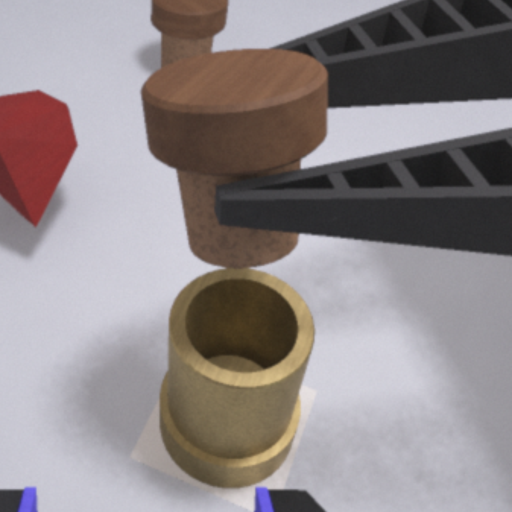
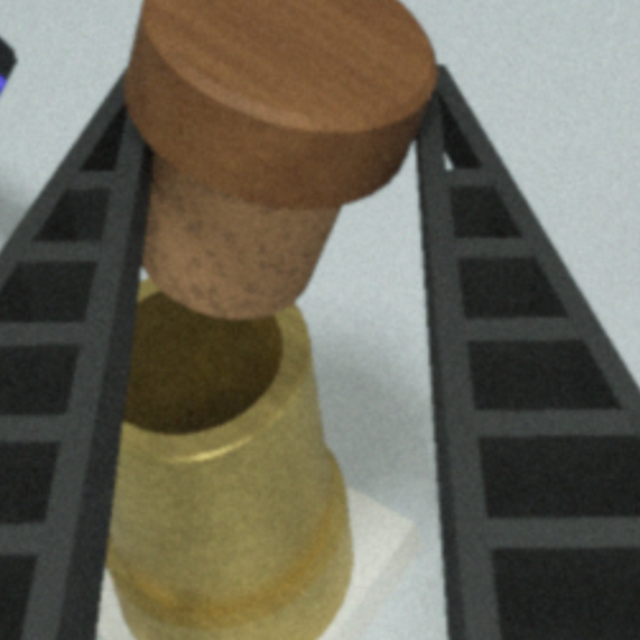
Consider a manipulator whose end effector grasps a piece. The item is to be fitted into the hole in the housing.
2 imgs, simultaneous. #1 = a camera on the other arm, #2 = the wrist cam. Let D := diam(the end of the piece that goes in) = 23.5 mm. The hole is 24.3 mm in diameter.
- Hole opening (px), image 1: (241, 323)
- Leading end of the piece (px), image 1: (243, 238)
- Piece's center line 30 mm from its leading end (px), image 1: (233, 95)
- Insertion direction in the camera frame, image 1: [0.02, 0.65, 0.76]
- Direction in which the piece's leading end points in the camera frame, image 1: [0.13, 0.86, 0.50]
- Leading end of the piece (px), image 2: (225, 248)
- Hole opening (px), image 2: (189, 354)
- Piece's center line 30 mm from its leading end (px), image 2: (285, 52)
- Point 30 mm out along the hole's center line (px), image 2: (152, 186)
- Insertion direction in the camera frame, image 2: [0.08, 0.81, 0.58]
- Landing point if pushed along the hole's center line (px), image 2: (244, 354)
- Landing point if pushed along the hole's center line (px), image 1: (235, 296)

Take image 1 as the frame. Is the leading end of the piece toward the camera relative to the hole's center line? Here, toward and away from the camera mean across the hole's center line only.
No

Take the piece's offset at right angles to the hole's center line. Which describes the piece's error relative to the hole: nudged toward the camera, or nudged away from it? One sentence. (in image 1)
It's nudged away from the camera.

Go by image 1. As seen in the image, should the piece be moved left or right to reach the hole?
Right

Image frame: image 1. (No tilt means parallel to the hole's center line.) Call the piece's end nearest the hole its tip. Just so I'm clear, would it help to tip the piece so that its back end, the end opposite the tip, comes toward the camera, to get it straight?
Yes

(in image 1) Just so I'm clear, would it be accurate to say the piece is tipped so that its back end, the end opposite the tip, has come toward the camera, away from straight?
No

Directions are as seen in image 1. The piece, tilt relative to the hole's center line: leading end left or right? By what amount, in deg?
Right, 10 degrees

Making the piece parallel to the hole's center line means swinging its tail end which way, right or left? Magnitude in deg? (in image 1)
Right, 10 degrees
